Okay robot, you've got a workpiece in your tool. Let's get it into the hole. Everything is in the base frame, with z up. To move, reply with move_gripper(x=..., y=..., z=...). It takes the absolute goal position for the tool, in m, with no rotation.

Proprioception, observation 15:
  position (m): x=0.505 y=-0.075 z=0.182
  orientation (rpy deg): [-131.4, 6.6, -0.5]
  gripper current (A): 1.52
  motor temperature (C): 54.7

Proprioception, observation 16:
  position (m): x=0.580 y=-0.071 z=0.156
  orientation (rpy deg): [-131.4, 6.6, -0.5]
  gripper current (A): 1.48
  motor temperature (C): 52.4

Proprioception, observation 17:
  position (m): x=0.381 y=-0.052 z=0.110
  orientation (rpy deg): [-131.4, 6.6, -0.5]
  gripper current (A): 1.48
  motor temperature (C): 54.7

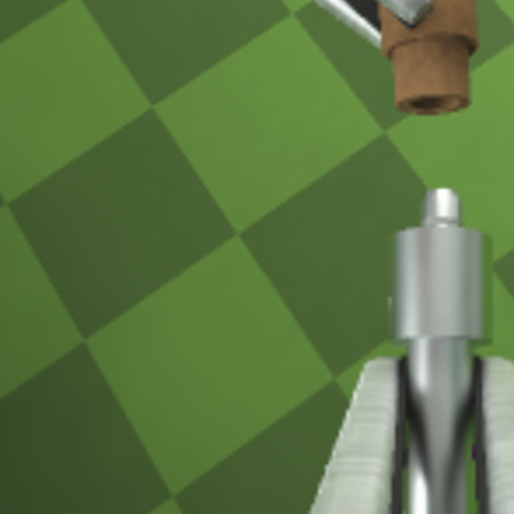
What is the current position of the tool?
x=0.381 y=-0.052 z=0.110
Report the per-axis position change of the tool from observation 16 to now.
x=-0.199 y=0.019 z=-0.046
